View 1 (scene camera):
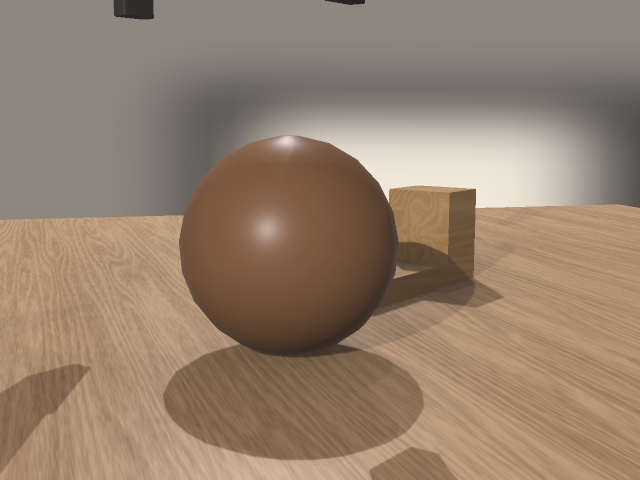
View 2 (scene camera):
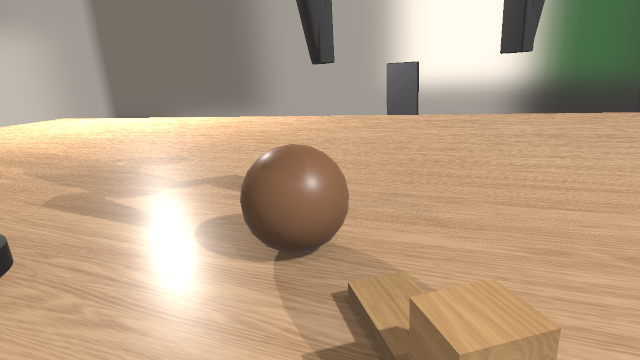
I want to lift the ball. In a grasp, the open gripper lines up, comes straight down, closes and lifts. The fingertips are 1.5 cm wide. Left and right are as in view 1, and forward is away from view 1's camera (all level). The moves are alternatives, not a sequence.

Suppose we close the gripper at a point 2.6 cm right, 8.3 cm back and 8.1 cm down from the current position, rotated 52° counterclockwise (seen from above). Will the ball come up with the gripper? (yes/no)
yes

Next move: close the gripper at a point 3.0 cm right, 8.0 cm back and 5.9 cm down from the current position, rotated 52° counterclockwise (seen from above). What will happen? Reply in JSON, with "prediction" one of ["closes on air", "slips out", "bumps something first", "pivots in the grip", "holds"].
{"prediction": "slips out"}

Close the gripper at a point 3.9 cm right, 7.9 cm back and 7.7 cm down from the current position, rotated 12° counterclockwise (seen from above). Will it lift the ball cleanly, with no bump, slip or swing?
Yes

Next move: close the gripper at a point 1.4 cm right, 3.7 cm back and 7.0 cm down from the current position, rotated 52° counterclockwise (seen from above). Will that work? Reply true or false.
false

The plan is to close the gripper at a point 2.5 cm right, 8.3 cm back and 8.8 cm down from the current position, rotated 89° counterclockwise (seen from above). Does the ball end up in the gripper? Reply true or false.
true

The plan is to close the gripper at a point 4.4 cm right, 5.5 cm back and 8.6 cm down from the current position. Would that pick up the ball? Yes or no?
No

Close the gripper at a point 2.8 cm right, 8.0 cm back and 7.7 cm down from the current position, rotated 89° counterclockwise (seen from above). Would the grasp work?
Yes.
